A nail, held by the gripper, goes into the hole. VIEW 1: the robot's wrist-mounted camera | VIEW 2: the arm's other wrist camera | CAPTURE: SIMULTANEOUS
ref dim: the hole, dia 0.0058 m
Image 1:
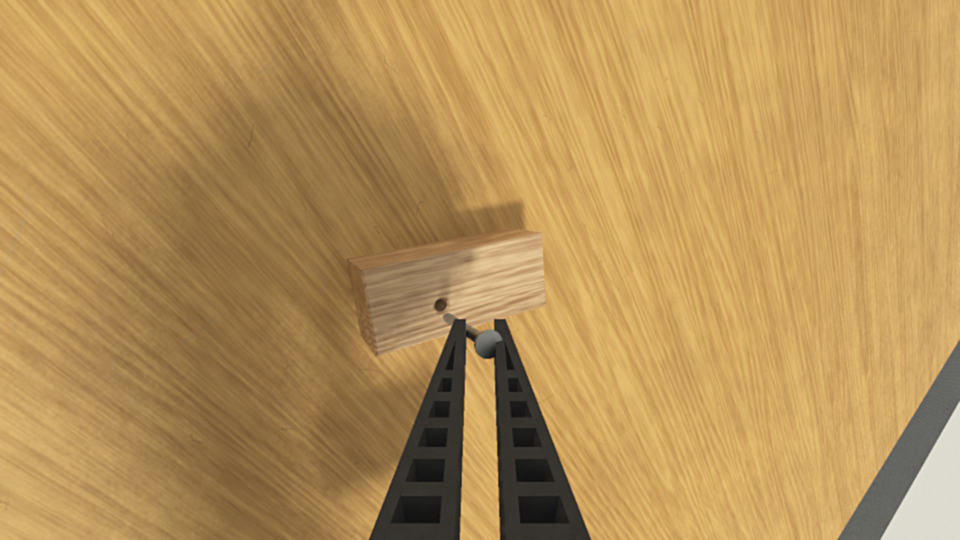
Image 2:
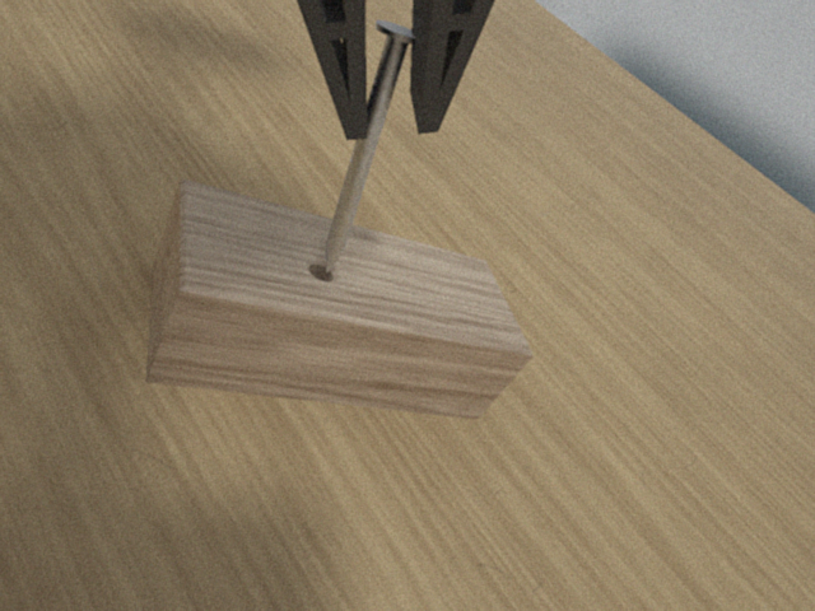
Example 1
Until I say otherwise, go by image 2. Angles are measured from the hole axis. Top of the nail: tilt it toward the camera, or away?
Toward

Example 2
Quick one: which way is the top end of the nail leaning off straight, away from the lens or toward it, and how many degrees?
Away from the lens, 3.7°

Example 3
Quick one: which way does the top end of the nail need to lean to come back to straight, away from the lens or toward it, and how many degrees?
Toward the lens, 3.7°

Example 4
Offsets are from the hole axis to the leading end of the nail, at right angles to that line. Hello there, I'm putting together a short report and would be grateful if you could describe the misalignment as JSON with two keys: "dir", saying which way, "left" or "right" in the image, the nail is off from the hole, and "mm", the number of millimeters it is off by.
{"dir": "right", "mm": 1.0}

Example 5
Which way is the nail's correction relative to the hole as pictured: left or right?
Left

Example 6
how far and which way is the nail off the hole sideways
1.0 mm right

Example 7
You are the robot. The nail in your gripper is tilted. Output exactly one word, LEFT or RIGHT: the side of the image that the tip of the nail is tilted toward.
RIGHT

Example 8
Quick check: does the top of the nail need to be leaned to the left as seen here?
No.

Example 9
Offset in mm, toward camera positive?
3.3 mm

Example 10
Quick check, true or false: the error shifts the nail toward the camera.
True
